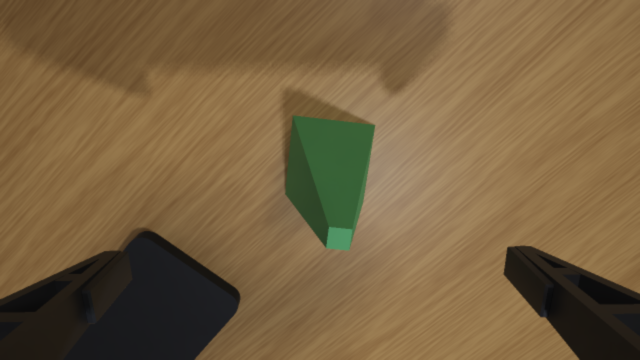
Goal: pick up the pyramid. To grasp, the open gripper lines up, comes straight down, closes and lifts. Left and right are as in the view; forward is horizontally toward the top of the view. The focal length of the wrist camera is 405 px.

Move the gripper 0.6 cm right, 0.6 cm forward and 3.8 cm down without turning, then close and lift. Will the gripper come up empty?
No

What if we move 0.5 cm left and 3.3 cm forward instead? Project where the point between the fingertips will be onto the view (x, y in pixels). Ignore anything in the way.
(299, 150)

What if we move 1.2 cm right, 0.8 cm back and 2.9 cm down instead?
(352, 243)
